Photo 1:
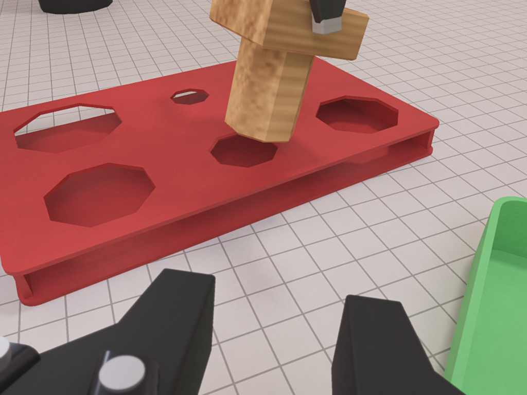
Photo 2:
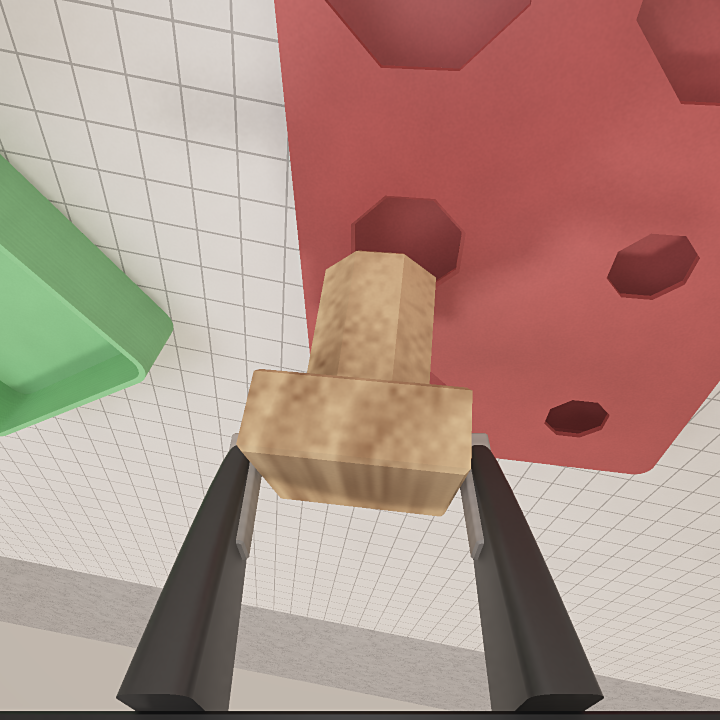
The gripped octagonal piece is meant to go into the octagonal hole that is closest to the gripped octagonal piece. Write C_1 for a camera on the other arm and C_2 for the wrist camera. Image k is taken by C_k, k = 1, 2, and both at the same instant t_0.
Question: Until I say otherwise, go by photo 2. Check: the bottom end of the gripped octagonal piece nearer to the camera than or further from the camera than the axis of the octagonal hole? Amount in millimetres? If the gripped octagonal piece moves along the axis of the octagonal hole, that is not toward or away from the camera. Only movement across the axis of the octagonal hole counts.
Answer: Further, 5.4 mm
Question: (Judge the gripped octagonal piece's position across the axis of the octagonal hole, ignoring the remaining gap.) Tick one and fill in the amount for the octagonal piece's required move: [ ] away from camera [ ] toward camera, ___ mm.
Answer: Toward camera, 5.4 mm
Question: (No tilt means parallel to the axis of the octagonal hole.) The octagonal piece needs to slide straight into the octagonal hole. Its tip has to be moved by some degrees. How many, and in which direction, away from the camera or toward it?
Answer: 17 degrees, away from the camera.
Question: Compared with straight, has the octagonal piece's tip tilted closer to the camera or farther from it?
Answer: Closer to the camera.
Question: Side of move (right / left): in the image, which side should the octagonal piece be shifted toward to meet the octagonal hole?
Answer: Right
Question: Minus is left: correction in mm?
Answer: 5.5 mm
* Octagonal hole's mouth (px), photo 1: (244, 147)
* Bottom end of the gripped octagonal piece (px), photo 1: (259, 130)
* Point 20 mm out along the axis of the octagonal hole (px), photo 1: (242, 109)
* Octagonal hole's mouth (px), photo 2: (406, 249)
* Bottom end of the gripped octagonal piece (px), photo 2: (380, 283)
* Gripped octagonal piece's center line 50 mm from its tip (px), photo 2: (359, 455)
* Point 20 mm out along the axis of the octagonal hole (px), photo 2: (400, 291)
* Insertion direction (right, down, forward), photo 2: [0.14, -0.71, 0.69]
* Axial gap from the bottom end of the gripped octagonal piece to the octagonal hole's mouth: 10.8 mm
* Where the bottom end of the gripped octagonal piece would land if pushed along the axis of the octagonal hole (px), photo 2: (384, 261)
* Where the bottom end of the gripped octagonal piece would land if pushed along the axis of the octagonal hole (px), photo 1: (259, 150)
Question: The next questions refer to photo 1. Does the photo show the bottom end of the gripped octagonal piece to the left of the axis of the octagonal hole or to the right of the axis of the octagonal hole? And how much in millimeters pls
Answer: Right, 7.1 mm
